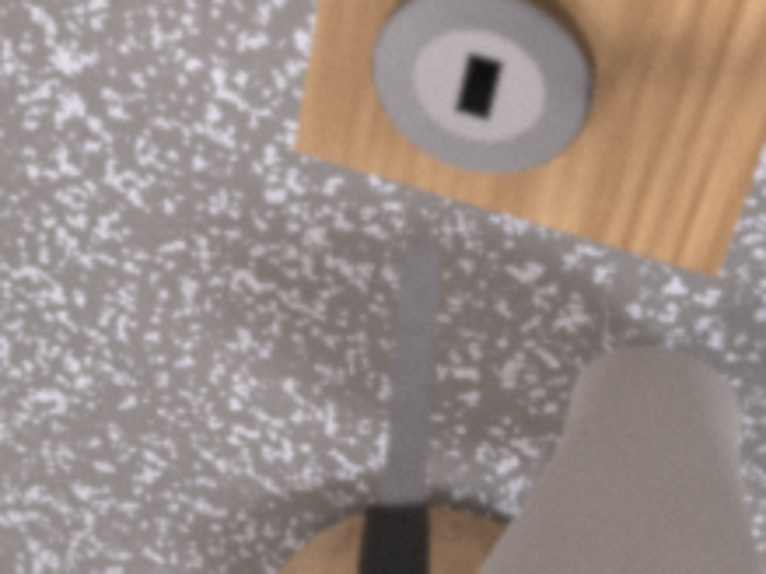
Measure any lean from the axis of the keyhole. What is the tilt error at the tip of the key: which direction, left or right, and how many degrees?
Left, 14°
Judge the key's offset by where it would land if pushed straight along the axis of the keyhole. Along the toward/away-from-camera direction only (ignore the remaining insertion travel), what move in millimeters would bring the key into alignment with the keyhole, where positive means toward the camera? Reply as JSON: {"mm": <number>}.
{"mm": 3.3}
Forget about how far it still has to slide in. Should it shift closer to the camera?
Yes
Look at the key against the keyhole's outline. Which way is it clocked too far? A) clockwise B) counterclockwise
B
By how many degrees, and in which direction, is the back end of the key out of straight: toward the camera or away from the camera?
6°, away from the camera
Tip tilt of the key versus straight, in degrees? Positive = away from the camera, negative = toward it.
-6°
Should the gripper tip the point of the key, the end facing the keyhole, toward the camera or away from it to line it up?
Away from it
